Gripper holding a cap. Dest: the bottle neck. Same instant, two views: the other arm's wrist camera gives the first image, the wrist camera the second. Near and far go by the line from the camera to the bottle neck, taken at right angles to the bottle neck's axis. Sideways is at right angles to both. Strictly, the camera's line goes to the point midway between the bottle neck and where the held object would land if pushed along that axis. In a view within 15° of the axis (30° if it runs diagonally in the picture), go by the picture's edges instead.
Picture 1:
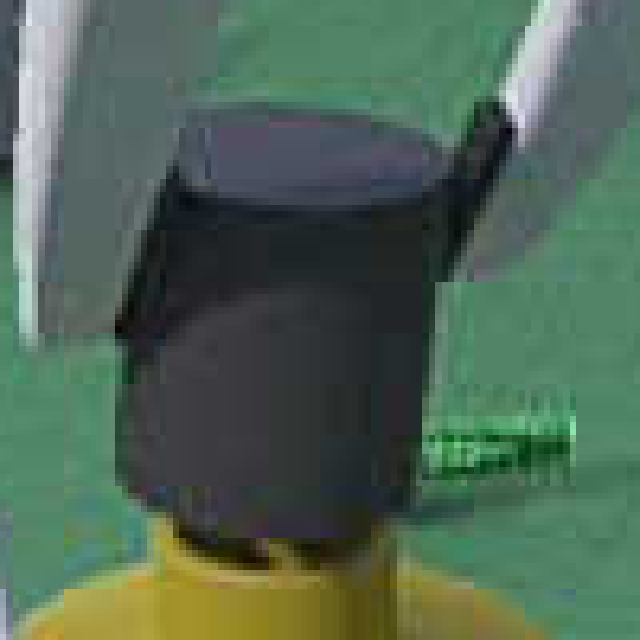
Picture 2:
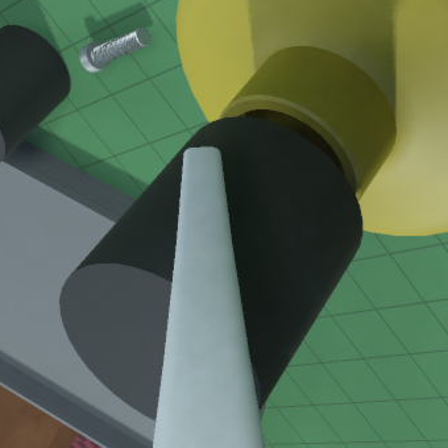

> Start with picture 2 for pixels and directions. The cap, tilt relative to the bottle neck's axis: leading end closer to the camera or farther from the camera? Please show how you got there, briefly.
If it were straight, the cap would be seen about 53° from end-on
It's seen about 48° from end-on
Its tail end leans 53 - 48 = 5° closer to the camera, so its leading end points farther from the camera
=> Farther
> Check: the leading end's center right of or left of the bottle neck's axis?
Right
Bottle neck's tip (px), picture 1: (274, 523)
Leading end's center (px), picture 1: (264, 473)
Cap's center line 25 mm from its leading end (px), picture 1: (286, 207)
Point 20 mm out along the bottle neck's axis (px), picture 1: (274, 319)
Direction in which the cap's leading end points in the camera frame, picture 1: [-0.03, 0.88, 0.48]
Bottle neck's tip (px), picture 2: (285, 163)
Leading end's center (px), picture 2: (270, 199)
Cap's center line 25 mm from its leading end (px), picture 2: (177, 325)
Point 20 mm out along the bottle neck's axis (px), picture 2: (211, 261)
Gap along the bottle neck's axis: 5.7 mm
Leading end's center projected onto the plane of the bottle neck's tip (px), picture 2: (290, 172)
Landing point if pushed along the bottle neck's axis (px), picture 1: (264, 530)
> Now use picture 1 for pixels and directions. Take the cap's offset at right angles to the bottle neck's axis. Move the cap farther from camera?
Yes
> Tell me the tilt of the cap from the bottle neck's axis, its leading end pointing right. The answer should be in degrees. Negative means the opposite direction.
-4
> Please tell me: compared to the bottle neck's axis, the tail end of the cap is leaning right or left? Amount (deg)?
Right, 4°
